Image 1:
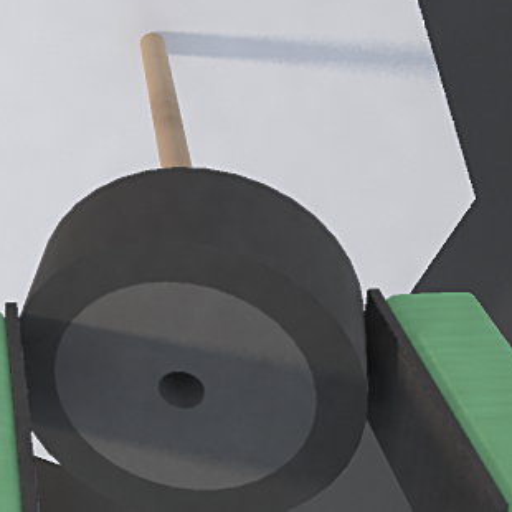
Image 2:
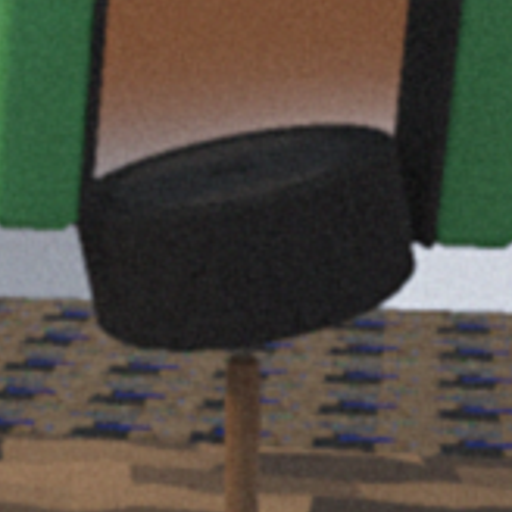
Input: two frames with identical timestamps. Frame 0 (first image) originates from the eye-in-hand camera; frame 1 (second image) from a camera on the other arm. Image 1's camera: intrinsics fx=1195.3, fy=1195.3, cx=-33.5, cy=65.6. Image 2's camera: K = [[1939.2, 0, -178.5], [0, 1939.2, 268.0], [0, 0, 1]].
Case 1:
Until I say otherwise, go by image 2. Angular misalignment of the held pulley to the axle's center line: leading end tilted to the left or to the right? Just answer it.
right
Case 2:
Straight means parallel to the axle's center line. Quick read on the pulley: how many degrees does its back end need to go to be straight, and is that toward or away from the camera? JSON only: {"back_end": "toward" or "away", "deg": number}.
{"back_end": "away", "deg": 4}
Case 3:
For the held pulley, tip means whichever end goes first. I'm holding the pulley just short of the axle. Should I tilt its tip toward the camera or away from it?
Toward the camera.
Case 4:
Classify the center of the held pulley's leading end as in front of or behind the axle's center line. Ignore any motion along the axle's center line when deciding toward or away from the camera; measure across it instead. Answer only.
in front
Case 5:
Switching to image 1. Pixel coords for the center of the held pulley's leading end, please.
(196, 302)
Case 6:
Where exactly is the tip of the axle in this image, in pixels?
(189, 232)
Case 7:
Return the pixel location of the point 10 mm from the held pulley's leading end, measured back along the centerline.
(185, 365)
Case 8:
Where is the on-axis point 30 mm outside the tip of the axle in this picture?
(227, 427)
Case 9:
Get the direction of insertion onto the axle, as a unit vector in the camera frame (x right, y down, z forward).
[0.06, -0.41, 0.91]
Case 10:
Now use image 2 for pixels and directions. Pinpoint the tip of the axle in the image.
(243, 354)
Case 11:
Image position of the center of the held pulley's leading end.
(254, 297)
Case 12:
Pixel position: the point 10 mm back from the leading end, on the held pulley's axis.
(236, 203)
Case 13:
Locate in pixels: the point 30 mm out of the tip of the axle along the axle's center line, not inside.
(244, 67)
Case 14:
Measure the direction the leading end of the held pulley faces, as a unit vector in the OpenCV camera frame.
[0.24, 0.94, 0.23]
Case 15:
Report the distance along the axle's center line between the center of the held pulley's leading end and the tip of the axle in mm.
7.0 mm
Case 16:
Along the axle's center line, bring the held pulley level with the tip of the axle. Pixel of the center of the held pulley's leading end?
(254, 363)
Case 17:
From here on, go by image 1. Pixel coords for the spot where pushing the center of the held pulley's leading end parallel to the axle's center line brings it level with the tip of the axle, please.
(189, 263)
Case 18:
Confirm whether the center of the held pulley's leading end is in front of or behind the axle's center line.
behind
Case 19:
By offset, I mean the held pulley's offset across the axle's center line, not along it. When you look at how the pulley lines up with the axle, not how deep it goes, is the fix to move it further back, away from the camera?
No
